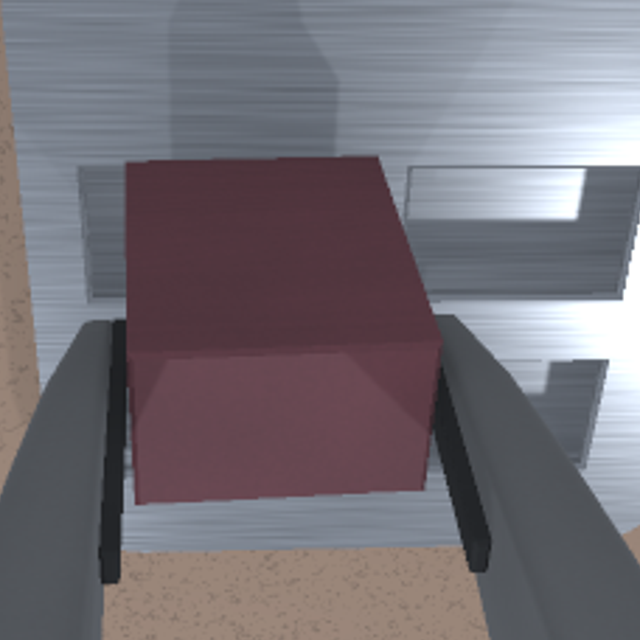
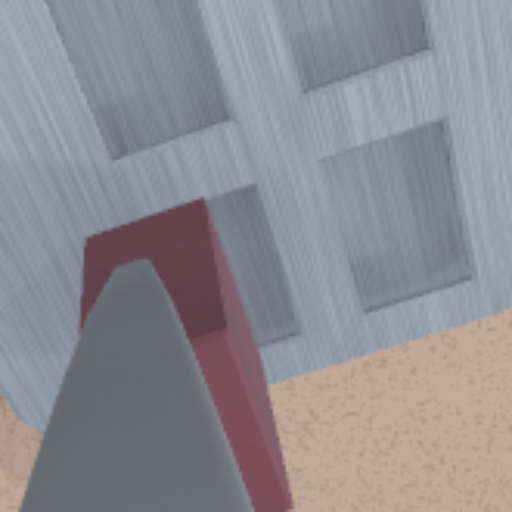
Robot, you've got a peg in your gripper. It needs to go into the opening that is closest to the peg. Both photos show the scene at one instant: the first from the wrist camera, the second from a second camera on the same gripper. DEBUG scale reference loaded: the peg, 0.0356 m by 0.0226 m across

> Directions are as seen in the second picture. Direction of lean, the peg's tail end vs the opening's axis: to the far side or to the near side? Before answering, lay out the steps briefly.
If it were straight, the peg would be seen about 32° from end-on
It's seen about 29° from end-on
Its tail end leans 32 - 29 = 3° to the near side, so its leading end points to the far side
=> Near side

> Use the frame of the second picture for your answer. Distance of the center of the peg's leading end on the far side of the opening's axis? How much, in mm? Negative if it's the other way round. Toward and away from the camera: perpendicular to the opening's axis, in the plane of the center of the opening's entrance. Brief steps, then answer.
The second picture: leading end at (176, 298), opening at (223, 284)
The first picture: leading end at (251, 226), opening at (204, 237)
Let g be the gap along the axis, d the offset away from the second picture's camera, and s the offset to the right in the second picture
s ≈ -9.3 mm
In the second picture it looks 0.8 mm out along the axis: 0.52 g + 0.85 d + 0.04 s = 0.8
In the first picture it looks -1.6 mm out along the axis: 0.51 g - 0.16 d + 0.85 s = -1.6
Solving: g = 10.7 mm, d = -5.2 mm
=> -5.2
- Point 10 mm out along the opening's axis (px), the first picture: (204, 271)
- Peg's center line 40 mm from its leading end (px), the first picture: (278, 393)
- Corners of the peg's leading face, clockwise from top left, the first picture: (129, 163), (372, 157), (362, 284), (135, 291)
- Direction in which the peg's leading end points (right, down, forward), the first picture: [-0.11, -0.59, 0.80]
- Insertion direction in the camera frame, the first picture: [-0.06, -0.59, 0.81]
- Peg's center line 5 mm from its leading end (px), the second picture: (178, 311)
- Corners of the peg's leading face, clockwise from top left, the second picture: (89, 238), (201, 199), (256, 353), (154, 386)
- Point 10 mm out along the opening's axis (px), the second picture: (228, 311)
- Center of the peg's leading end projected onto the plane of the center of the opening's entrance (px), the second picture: (173, 269)
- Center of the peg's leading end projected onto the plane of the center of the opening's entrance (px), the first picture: (248, 190)

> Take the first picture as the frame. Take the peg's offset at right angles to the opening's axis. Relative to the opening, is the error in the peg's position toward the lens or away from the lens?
Toward the lens

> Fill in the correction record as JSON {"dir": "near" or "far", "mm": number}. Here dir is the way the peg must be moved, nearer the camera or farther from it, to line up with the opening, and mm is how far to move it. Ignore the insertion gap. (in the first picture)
{"dir": "far", "mm": 8.0}
